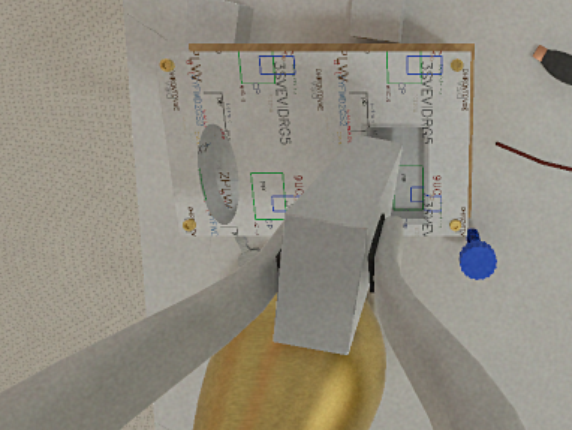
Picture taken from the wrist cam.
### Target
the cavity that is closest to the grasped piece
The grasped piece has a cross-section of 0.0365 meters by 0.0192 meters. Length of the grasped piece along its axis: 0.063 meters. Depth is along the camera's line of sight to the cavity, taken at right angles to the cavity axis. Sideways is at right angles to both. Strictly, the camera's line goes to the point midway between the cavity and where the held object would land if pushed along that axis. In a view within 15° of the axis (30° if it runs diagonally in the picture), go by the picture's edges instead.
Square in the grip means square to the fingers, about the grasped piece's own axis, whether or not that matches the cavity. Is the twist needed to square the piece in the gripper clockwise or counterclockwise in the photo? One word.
counterclockwise
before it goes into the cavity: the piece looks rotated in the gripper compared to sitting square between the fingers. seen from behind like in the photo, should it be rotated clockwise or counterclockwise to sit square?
counterclockwise
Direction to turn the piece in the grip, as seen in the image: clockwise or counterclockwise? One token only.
counterclockwise
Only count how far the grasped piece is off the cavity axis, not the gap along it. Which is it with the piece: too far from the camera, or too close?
Too far from the camera, 4 mm.
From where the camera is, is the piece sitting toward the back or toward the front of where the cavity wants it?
back
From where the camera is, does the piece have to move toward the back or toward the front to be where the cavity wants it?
front
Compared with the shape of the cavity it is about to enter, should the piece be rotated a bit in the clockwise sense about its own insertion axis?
No
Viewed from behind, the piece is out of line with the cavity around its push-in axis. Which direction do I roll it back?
Counterclockwise
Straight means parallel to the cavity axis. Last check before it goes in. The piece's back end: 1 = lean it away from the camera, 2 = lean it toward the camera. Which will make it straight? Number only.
2
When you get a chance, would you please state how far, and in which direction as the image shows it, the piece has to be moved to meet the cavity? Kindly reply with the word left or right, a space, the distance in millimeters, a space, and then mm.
right 8 mm
